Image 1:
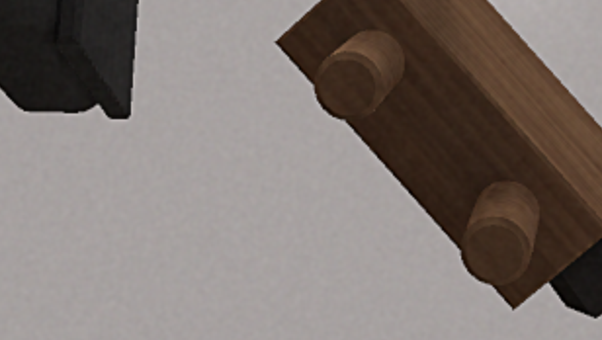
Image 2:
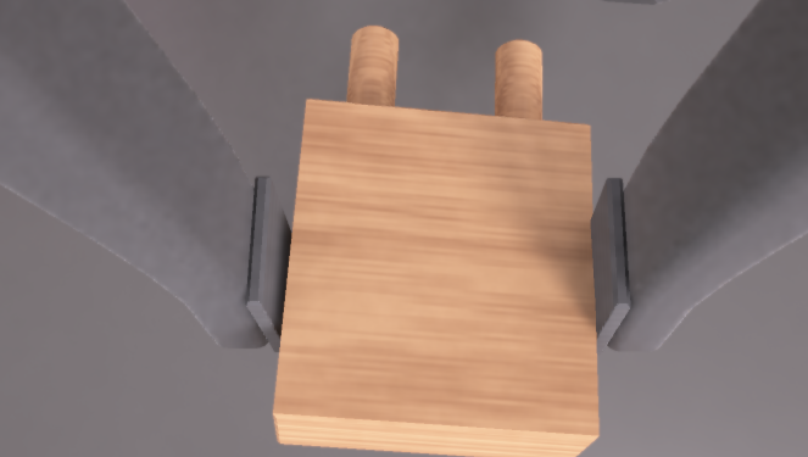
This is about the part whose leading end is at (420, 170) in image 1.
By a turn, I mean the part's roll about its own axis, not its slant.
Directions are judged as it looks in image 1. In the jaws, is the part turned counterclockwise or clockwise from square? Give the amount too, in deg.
Counterclockwise, 6°

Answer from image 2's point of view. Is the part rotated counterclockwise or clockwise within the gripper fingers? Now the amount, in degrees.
Clockwise, 6°

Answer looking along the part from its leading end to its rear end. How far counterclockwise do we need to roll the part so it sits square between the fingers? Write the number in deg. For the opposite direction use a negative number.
-6
